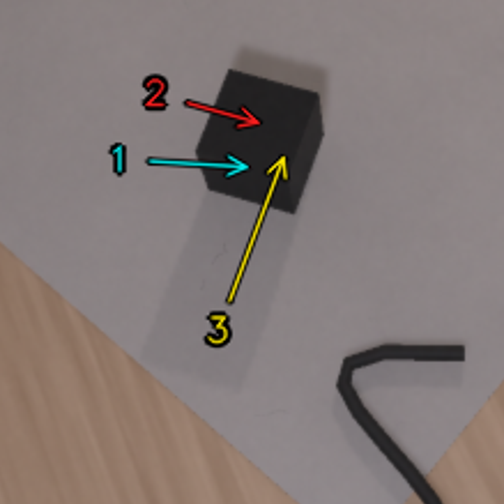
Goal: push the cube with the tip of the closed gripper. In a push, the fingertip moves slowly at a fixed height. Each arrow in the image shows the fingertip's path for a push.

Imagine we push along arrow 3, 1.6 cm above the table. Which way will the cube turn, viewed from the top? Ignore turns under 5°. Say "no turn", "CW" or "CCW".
CCW
